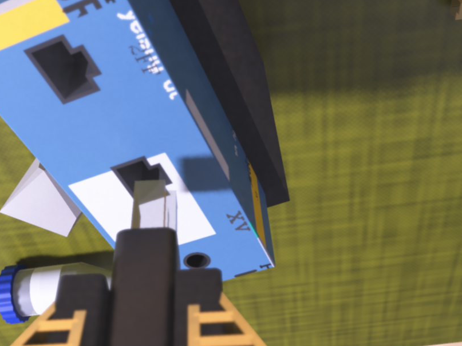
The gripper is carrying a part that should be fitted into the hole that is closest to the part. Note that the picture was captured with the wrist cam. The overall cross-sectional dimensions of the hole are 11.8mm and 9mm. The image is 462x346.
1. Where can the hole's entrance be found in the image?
(141, 181)
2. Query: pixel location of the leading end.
(152, 198)
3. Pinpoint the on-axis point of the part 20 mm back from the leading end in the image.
(148, 269)
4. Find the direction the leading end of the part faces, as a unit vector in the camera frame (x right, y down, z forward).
[-0.05, -0.68, 0.73]
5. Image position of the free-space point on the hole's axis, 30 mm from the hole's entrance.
(132, 286)
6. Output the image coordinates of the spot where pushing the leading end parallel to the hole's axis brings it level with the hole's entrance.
(153, 177)
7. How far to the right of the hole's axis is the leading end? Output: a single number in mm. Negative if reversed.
2.9
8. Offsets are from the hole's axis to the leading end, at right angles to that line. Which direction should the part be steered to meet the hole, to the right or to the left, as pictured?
It should be steered to the left.
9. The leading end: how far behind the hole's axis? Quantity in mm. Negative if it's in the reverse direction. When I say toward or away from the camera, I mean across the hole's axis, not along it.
-1.5
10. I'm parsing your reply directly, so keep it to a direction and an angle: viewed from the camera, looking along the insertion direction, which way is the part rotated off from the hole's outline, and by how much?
clockwise 21°
